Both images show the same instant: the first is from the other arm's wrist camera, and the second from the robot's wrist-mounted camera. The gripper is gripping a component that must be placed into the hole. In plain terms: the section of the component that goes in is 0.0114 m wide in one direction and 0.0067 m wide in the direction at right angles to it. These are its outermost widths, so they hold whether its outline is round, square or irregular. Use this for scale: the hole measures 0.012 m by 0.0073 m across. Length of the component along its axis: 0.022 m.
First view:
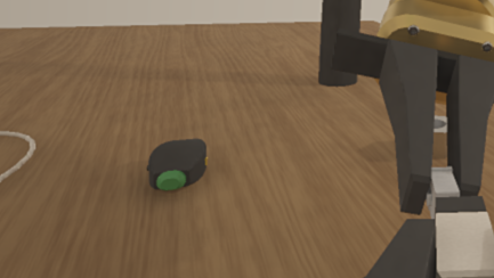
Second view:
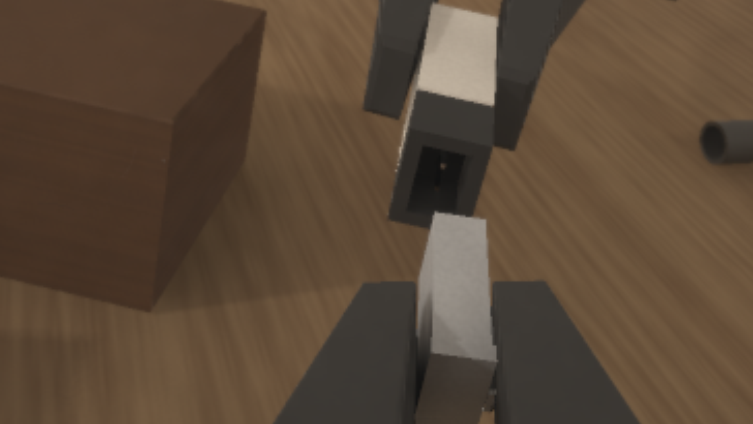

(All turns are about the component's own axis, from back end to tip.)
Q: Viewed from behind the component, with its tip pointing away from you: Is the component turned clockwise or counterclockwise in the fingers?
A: Clockwise
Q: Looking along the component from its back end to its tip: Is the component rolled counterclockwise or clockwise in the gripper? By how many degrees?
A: Clockwise, 11.3 deg
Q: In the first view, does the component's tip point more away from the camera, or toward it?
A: Toward
